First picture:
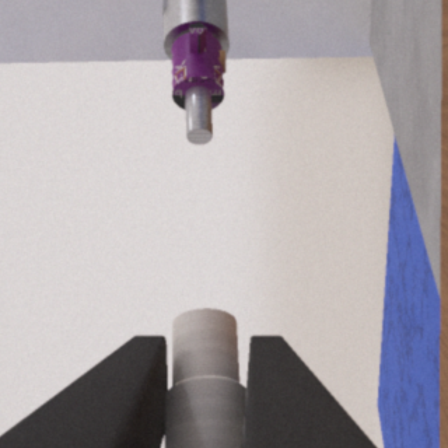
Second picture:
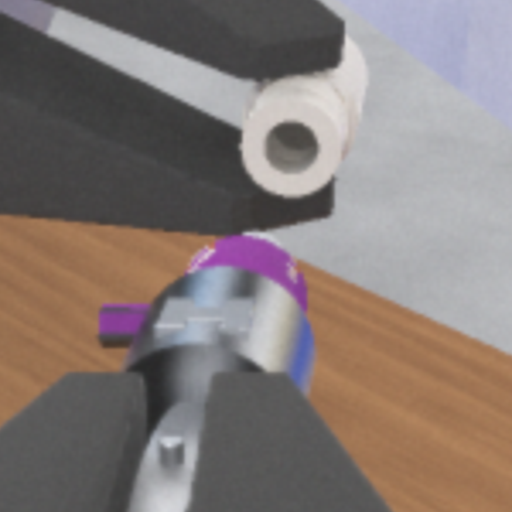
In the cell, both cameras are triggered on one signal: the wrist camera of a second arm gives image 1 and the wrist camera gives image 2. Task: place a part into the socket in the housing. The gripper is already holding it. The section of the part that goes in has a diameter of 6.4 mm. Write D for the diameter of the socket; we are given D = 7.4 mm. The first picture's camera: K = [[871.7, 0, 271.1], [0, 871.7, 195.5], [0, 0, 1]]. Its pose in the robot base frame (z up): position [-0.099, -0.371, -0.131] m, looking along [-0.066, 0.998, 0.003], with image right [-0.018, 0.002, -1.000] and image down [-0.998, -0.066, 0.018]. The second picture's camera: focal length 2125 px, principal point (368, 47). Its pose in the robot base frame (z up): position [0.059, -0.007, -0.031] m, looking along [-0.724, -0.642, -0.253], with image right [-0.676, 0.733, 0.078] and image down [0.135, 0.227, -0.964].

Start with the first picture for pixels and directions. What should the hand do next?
It's lined up and straight, so guide it straight in.
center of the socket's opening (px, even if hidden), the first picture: (204, 324)
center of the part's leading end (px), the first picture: (199, 137)
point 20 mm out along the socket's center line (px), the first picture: (202, 243)
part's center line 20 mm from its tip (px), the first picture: (197, 76)
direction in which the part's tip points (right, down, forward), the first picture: [0.07, 0.80, -0.59]
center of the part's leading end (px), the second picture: (256, 258)
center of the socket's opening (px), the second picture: (291, 147)
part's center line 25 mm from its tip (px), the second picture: (232, 332)
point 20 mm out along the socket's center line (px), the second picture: (278, 186)
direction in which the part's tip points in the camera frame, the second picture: [0.04, -0.19, 0.98]
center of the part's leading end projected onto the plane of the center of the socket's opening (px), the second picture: (291, 148)
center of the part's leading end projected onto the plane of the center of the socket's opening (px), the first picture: (204, 324)
